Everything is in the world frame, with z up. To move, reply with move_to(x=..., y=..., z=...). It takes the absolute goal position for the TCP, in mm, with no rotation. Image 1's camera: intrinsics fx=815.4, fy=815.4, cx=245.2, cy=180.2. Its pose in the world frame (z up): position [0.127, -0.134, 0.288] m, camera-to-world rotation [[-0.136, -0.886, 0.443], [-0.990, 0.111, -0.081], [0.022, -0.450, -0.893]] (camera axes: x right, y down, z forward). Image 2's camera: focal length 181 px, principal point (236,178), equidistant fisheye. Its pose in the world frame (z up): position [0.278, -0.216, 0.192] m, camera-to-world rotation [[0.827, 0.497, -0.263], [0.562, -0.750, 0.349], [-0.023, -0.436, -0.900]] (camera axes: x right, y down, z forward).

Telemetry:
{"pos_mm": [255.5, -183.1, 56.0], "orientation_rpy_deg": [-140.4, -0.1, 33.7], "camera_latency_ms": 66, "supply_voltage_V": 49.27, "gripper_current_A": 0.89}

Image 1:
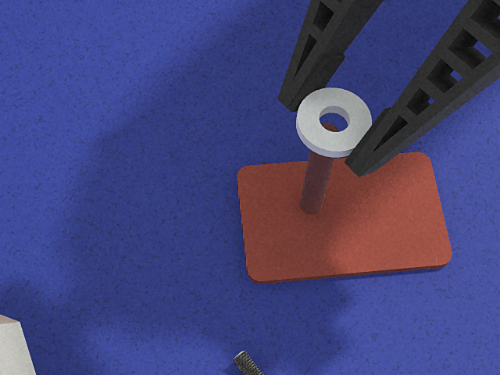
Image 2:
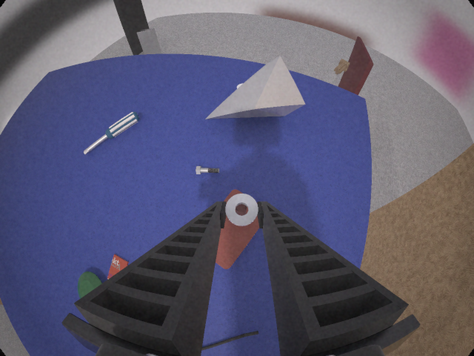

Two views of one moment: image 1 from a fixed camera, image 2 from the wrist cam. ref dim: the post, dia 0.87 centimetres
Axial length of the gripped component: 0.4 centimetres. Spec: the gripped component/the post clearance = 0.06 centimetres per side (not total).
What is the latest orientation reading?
[-140.4, -0.1, 33.7]
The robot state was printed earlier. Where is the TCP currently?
[255.5, -183.1, 56.0]
